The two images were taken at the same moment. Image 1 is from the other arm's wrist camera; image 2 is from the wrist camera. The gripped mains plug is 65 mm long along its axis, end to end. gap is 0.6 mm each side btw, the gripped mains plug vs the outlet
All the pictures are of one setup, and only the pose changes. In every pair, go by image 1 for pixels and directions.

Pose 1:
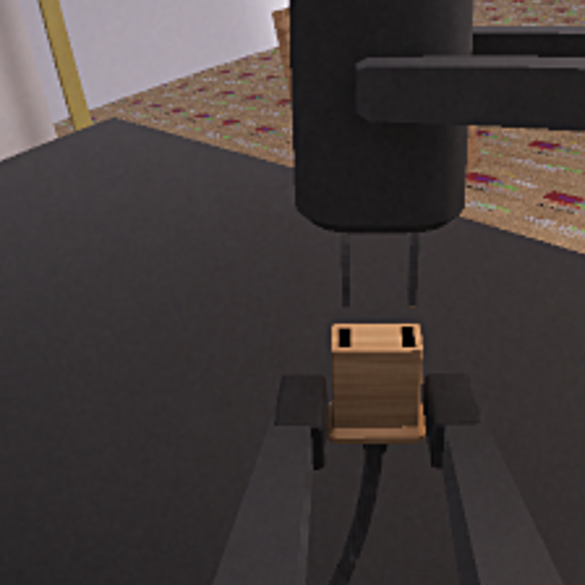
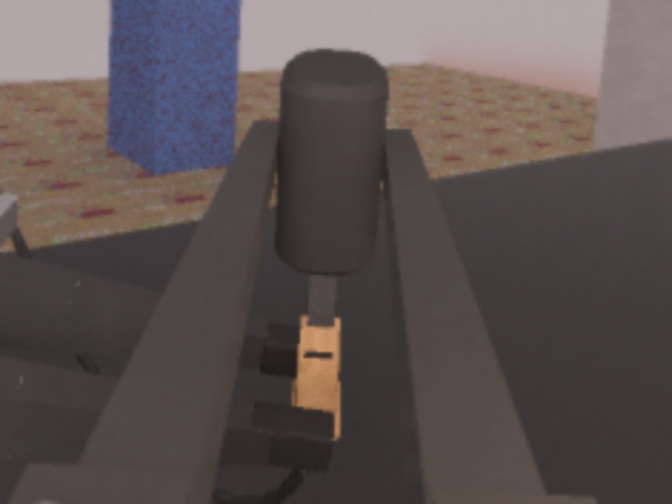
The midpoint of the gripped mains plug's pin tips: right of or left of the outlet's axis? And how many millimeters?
0.4 mm right

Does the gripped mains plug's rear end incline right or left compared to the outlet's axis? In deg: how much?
0°

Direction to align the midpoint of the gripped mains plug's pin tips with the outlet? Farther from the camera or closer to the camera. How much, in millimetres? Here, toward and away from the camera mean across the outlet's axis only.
0.0 mm

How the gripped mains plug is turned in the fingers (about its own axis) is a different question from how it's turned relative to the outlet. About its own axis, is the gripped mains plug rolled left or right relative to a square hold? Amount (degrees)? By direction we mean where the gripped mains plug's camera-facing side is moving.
0°
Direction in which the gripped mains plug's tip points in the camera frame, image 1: [0.00, 0.91, 0.41]

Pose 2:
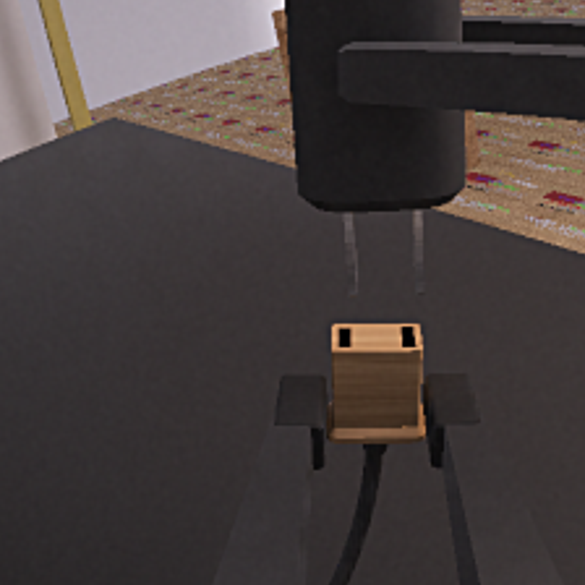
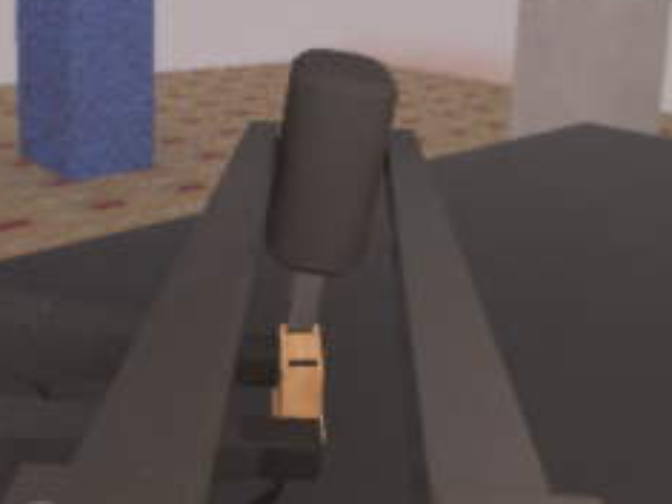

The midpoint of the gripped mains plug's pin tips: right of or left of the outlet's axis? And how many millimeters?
1.8 mm right

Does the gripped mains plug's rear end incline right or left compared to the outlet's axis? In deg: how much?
3° left

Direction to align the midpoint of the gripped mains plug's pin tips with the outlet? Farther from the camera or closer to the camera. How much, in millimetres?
0.9 mm farther

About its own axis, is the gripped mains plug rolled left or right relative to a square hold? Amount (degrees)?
5° right
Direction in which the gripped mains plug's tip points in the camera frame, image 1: [0.05, 0.96, 0.29]

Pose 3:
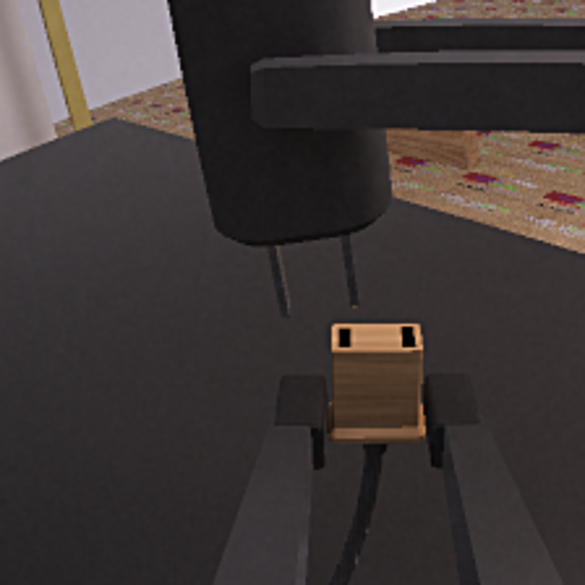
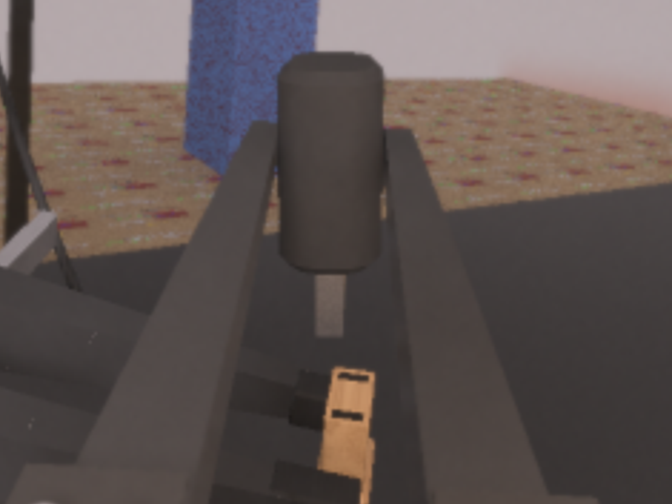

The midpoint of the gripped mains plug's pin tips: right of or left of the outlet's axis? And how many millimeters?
10.8 mm left

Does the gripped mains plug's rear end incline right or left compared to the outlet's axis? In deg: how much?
6° left

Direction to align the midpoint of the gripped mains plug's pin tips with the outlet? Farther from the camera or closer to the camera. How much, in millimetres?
6.6 mm farther

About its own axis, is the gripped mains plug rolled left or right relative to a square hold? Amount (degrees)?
2° left
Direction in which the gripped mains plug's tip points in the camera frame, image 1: [0.11, 0.88, 0.47]
